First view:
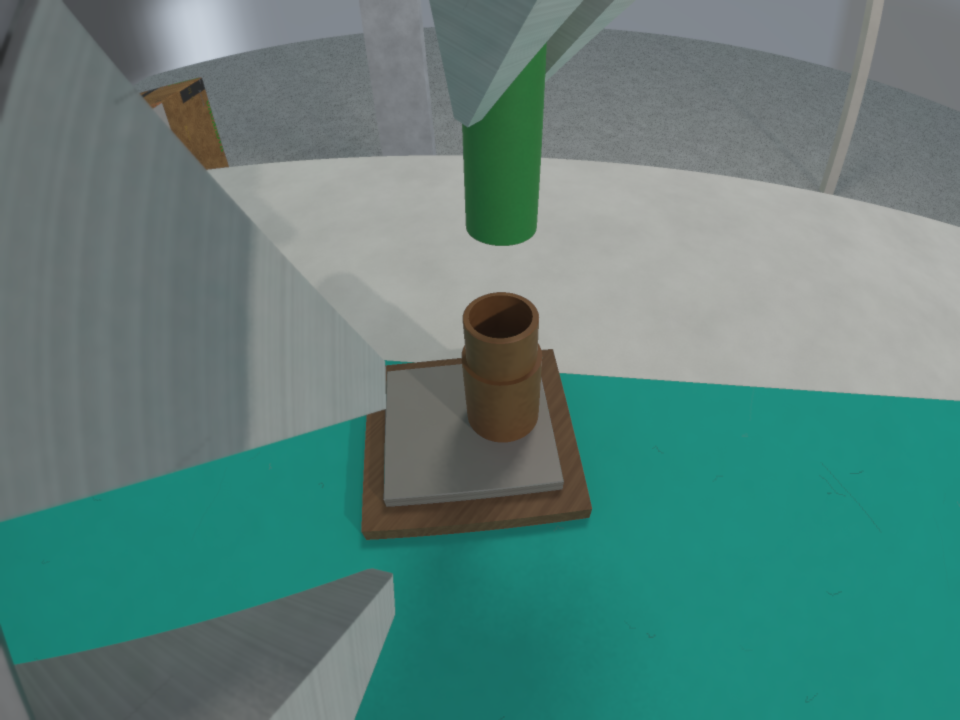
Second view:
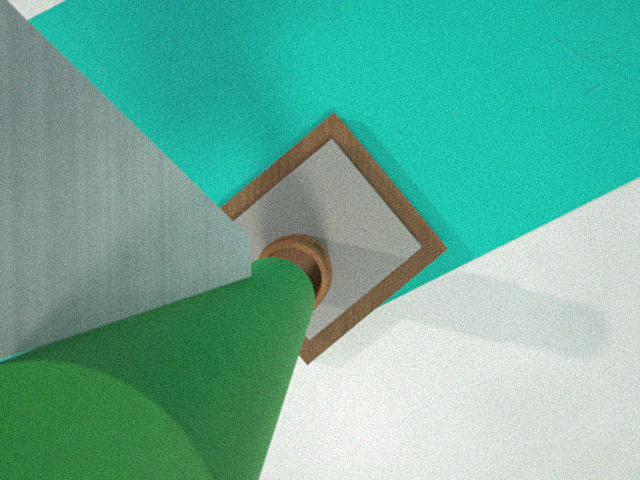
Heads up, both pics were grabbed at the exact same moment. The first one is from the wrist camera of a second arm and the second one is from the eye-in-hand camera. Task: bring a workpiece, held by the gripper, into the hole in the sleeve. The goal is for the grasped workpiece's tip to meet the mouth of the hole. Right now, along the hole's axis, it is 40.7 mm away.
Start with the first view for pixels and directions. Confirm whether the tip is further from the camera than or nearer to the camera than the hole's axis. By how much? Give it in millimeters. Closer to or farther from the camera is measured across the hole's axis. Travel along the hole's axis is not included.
nearer, 0.7 mm
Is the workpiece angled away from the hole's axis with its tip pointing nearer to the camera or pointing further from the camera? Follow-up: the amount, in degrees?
further, 1°
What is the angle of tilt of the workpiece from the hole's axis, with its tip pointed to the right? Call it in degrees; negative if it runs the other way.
-2
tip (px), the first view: (501, 225)
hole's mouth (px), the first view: (500, 315)
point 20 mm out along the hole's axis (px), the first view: (499, 274)
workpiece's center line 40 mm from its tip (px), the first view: (502, 111)
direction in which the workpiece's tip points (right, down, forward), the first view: [0.02, 0.66, 0.75]
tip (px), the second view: (272, 299)
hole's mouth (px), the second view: (289, 280)
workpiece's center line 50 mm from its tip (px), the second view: (218, 357)
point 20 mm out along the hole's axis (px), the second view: (284, 288)
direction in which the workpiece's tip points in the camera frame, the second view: [0.04, -0.02, 1.00]
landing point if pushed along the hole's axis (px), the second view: (286, 280)
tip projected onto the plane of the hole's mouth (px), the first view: (503, 317)
